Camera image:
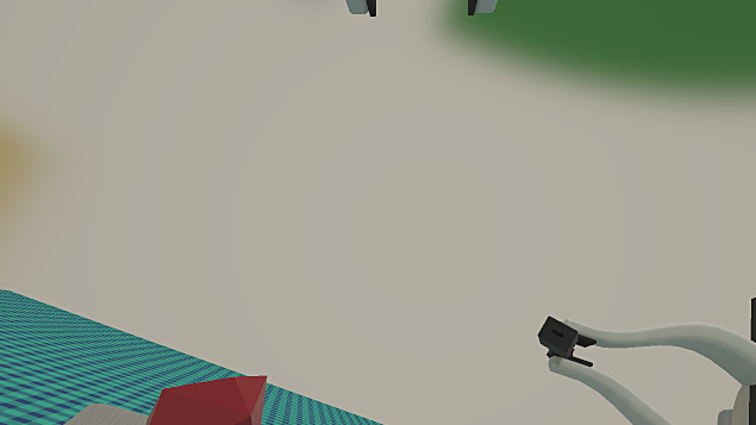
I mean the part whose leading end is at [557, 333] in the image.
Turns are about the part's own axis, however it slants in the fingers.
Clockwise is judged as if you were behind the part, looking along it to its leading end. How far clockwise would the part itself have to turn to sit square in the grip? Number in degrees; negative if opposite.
18
